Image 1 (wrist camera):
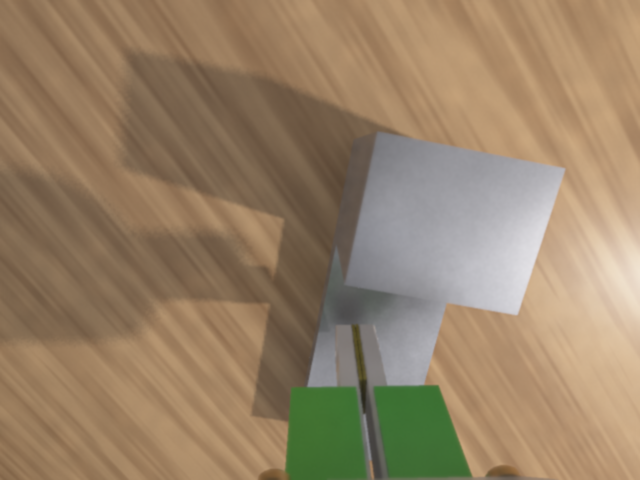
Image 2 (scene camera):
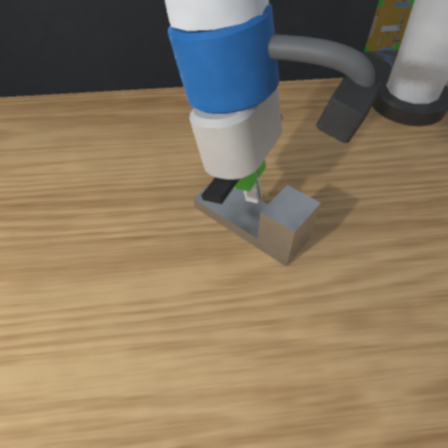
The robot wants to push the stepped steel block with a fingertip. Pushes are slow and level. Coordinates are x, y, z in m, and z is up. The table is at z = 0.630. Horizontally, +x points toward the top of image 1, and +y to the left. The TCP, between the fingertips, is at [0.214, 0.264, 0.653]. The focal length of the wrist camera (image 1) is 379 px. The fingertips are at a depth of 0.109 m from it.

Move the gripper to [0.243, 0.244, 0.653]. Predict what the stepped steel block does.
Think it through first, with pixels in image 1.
The push goes from [354, 340] to [428, 243].
In image 1, it goes mostly up.
The center of mass is at [396, 273]. Projected to the push's height, it's at [401, 280].
The push's line passes through the center of mass.
Pushing up, through the center of mass, slides it with almost no turn.
Answer: It slides along with almost no turn.
